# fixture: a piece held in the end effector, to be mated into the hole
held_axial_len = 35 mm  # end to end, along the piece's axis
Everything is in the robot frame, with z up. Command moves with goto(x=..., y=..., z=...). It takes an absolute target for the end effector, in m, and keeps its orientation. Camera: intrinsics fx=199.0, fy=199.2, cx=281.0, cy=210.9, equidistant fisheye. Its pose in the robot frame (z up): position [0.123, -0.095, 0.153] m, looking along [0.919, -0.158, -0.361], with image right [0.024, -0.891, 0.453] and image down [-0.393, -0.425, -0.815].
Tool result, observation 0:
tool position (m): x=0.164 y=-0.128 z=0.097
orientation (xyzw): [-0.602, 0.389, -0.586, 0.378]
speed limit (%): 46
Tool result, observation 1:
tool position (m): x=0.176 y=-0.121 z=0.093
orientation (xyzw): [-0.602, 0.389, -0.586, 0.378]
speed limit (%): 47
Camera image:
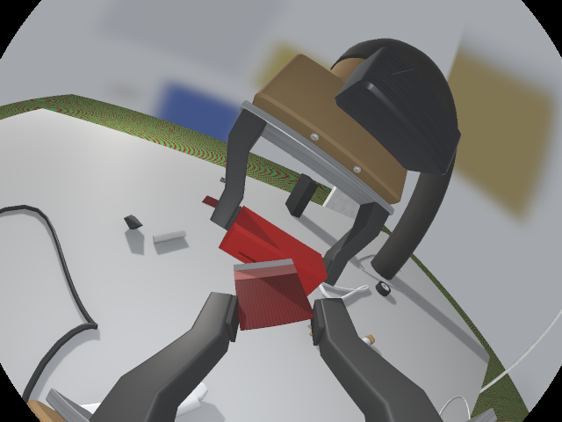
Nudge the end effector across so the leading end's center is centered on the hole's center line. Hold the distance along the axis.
goto(x=0.176, y=-0.124, z=0.087)
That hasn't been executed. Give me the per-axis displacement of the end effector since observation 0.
x=0.012 y=0.007 z=-0.004
